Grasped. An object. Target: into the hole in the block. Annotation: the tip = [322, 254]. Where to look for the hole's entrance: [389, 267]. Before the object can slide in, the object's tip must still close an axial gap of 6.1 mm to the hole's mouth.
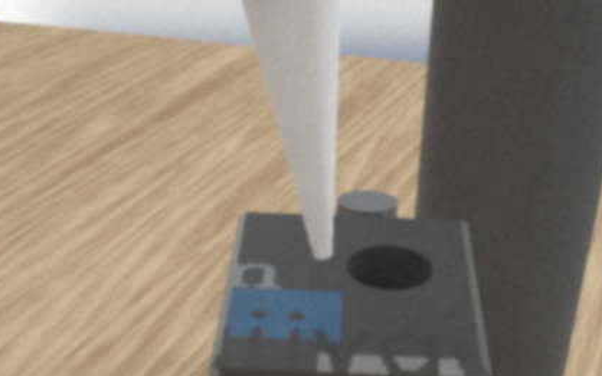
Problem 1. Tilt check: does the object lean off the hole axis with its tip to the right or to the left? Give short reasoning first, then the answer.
Tip at [322, 254]
30 mm back along its center line: [293, 13]
If it were straight, that would be at [332, 13]
The difference has a component of 39.3 px to the left
At about 9.1 px/mm, that's 39.3 / 9.1 = 4.3 mm
Its back end leans asin(4.3 / 30) = 8° that way, so its tip points to the right
Answer: right
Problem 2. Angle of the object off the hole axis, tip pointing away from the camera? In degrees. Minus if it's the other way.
-1
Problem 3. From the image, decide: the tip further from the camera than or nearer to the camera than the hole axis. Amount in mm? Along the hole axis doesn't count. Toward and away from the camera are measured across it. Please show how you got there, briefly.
Tip at [322, 254], hole at [389, 267]
Gap along the axis ≈ 6.1 mm
Pushed straight in, it lands at [321, 295]
Its miss has a component of 31.6 px nearer to the camera
Scale that way ≈ 3.9 px/mm
Offset = 31.6 / 3.9 = 8.1 mm
Answer: 8.1 mm nearer
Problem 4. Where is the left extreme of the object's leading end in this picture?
[314, 255]
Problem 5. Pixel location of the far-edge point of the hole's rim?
[389, 245]
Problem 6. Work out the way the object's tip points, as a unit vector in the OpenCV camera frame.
[0.13, 0.77, 0.62]
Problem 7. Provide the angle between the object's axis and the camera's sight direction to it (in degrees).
61
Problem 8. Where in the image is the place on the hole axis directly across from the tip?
[392, 227]
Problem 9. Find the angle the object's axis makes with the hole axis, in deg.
8
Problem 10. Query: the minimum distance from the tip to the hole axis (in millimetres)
12.1
